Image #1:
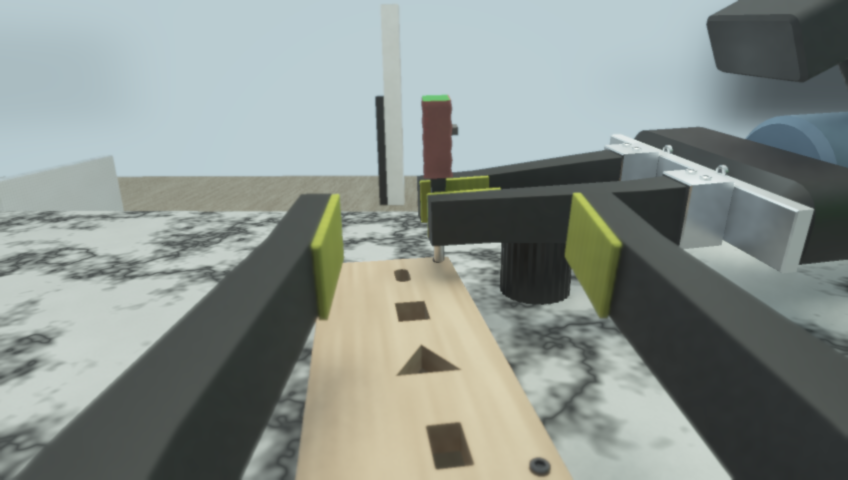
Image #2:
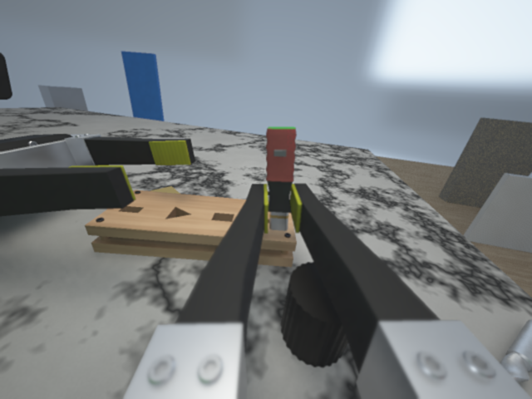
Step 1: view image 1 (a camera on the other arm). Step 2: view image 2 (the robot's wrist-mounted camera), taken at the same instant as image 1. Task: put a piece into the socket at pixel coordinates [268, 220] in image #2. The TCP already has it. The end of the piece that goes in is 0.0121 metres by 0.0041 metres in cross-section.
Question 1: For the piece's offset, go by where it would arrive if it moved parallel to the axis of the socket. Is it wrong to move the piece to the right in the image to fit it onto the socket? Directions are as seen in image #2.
Yes
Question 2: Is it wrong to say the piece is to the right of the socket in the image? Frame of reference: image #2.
No
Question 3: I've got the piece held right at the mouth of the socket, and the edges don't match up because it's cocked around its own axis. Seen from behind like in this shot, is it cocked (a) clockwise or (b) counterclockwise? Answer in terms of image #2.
a
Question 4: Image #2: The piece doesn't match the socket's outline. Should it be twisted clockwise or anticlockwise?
anticlockwise
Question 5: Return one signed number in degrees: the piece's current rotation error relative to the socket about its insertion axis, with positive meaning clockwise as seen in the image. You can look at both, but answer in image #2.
7
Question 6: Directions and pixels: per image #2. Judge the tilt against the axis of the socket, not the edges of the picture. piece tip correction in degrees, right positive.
-6
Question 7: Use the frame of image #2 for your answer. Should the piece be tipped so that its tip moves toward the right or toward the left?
Its tip should move toward the left.
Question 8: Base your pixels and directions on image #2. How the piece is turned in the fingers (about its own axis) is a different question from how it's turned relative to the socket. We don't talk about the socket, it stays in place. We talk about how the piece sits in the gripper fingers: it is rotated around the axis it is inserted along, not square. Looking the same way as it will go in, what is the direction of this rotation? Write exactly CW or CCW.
CW
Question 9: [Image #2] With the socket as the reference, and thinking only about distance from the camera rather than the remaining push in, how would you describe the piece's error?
Closer to the camera than the target
